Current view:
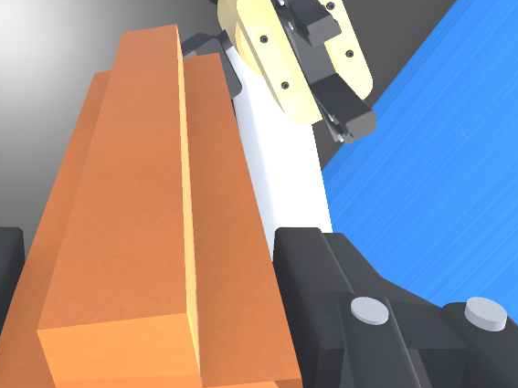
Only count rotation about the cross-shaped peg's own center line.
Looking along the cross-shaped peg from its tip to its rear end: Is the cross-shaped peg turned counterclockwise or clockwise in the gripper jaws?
clockwise
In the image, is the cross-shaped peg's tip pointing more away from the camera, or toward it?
away
